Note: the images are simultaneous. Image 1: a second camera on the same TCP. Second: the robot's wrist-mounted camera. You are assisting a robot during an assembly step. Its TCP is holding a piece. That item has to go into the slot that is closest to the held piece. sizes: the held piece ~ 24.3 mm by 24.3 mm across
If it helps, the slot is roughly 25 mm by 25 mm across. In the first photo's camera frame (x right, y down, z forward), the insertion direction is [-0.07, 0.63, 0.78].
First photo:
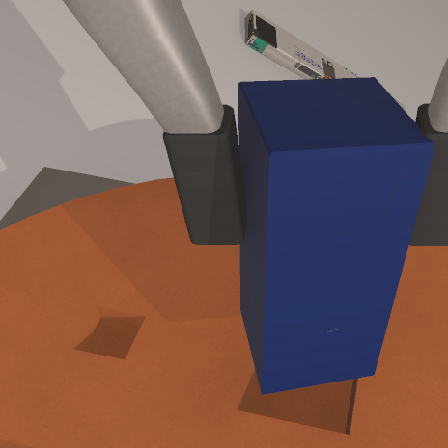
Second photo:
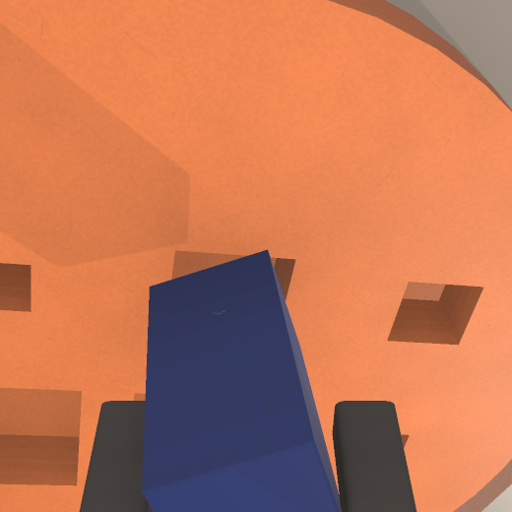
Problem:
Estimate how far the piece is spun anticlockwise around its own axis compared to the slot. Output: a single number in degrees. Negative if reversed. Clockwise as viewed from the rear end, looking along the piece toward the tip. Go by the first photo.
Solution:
25
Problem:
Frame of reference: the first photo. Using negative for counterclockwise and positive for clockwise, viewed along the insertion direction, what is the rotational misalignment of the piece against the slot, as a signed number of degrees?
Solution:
-25°
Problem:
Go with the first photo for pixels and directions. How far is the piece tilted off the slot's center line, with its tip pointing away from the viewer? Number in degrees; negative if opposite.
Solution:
-8
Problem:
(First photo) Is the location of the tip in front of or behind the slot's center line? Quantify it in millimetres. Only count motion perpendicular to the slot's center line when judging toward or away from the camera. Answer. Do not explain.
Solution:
Behind, 3.0 mm
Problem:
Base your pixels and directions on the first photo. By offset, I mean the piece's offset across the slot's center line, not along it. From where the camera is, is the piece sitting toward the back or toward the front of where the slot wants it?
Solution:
back
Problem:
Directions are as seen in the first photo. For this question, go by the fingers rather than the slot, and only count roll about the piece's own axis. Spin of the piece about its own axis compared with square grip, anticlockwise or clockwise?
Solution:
Anticlockwise
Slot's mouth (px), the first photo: (303, 372)
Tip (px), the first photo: (304, 342)
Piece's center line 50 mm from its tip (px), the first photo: (327, 135)
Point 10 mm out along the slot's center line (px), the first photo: (307, 349)
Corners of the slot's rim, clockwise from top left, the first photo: (264, 318), (363, 339), (349, 434), (236, 410)
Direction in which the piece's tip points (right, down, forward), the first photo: [-0.07, 0.73, 0.67]
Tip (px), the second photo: (227, 316)
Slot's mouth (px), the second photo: (227, 301)
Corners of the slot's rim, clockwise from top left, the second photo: (175, 250), (296, 259), (274, 346), (163, 340)
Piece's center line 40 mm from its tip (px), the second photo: (244, 456)
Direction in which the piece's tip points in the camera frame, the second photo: [-0.09, -0.47, 0.88]
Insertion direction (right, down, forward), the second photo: [-0.09, -0.60, 0.80]
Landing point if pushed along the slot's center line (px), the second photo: (224, 290)
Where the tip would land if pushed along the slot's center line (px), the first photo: (301, 360)
